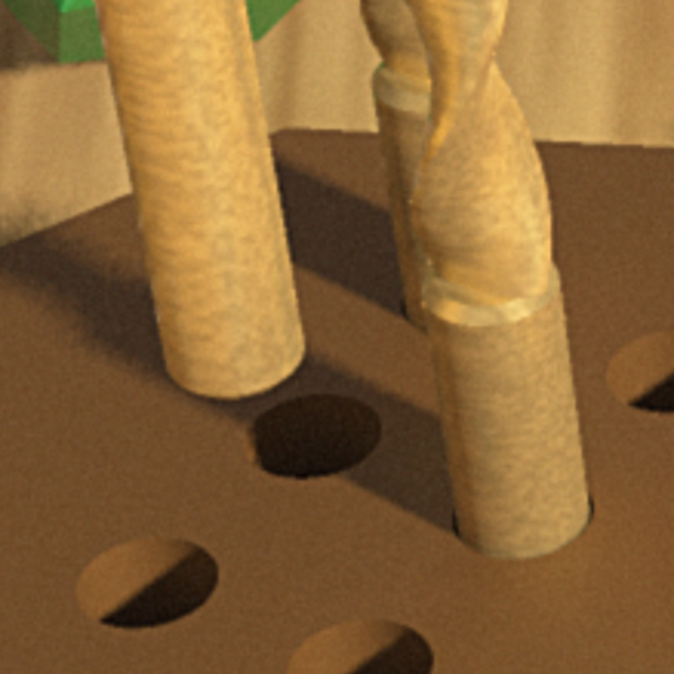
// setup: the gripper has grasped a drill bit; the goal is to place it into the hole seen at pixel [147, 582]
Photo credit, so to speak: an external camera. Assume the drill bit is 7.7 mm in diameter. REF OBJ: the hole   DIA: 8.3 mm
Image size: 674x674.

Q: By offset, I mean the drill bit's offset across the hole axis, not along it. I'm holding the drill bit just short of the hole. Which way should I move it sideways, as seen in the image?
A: Left.
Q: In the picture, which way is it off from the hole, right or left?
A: right
